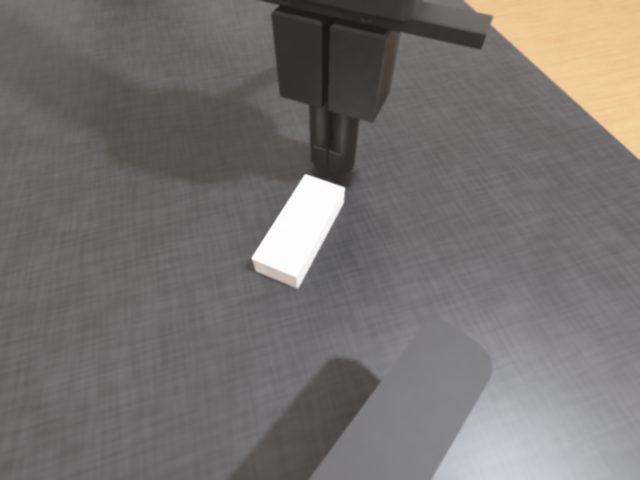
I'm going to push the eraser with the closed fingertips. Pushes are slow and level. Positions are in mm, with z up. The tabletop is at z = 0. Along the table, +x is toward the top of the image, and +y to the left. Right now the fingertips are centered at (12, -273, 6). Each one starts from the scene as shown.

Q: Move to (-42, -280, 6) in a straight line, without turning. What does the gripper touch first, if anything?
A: The eraser

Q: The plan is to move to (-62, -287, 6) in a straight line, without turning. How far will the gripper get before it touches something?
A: About 18 mm

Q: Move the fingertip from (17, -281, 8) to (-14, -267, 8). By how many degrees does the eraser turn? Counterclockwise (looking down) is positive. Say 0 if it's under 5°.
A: 0

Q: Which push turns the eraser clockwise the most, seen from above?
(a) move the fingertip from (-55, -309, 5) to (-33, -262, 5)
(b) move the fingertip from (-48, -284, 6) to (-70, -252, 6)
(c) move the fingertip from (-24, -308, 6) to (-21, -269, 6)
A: (b)

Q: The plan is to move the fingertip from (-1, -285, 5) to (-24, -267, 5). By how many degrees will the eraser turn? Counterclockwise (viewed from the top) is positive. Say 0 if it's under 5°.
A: 0

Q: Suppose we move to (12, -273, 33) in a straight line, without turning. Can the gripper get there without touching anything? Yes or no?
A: Yes

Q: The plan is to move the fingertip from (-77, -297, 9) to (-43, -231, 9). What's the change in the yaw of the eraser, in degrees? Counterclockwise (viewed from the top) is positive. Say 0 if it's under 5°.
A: -64

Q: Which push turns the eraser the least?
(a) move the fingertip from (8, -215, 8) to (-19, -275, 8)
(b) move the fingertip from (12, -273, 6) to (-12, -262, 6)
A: (b)

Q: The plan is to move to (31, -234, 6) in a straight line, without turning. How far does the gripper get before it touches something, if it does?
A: All the way

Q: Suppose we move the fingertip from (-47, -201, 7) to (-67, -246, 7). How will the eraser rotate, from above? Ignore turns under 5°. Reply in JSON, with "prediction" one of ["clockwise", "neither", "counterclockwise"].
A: {"prediction": "counterclockwise"}

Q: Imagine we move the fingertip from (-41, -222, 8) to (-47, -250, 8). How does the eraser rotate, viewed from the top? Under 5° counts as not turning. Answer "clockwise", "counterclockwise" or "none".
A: counterclockwise

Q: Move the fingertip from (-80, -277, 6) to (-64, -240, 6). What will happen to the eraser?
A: It slides, and turns clockwise by about 40° (seen from above).

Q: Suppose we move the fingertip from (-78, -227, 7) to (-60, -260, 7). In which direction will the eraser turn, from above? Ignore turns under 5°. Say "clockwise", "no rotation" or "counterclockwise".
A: counterclockwise

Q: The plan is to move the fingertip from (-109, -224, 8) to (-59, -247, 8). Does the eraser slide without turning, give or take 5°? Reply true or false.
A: true
